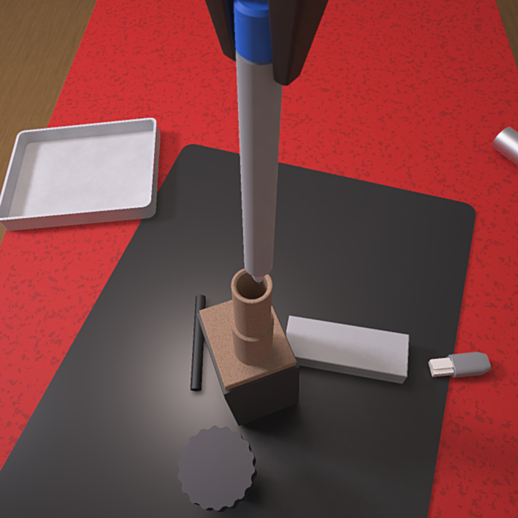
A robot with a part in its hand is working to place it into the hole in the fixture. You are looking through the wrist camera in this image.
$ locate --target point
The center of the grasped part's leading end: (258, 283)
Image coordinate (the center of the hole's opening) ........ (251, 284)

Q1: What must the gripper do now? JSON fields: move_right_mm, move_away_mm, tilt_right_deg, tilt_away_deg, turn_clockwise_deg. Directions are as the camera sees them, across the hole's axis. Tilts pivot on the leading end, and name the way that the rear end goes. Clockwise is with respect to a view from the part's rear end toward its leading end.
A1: {"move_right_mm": -3.0, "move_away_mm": 5.6, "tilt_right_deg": 0, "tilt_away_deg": 0, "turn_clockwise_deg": 0}

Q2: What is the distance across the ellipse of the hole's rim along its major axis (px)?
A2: 32 px

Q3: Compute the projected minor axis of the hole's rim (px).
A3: 28 px

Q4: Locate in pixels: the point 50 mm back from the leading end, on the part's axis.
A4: (258, 215)

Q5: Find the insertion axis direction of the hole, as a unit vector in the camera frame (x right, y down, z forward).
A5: [0.01, 0.53, 0.85]

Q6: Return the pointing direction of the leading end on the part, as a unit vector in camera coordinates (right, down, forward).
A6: [0.01, 0.53, 0.85]

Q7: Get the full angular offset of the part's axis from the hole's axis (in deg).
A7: 0°

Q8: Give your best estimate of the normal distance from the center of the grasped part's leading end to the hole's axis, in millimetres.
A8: 6.3 mm
